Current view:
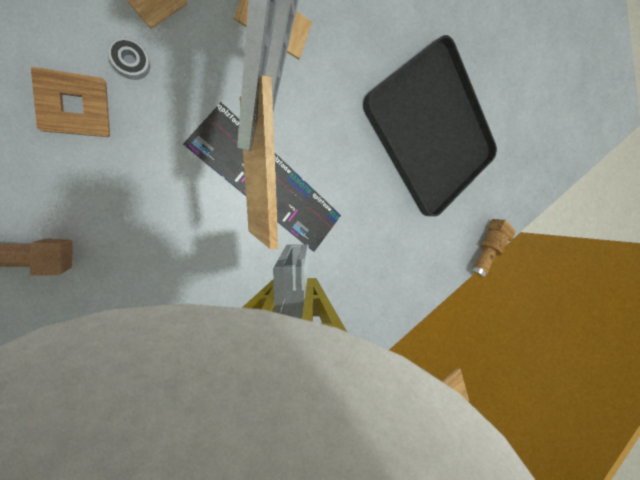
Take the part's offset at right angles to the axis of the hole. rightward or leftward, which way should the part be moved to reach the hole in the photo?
rightward
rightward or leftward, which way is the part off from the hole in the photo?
leftward
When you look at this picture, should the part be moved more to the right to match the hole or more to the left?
right
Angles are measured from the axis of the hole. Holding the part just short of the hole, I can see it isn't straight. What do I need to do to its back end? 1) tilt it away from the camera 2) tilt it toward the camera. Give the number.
1
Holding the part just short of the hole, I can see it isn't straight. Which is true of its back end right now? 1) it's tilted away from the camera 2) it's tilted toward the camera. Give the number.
2
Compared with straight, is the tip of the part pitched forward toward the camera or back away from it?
The tip is pitched back away from the camera.
